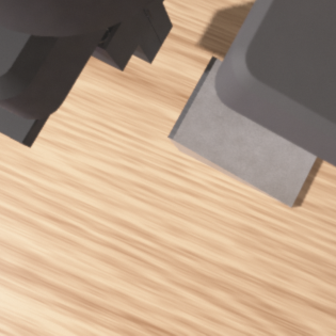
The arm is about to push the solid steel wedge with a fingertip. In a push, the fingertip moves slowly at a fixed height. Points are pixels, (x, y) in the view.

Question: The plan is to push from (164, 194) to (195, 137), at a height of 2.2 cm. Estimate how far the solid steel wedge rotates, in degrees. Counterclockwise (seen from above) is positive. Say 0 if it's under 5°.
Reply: -11
